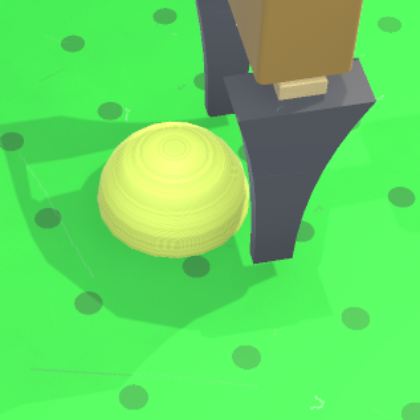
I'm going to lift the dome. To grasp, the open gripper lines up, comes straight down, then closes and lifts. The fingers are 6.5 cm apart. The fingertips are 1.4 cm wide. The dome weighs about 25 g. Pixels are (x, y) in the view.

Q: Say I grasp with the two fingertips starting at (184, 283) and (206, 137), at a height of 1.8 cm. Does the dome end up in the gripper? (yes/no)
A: no
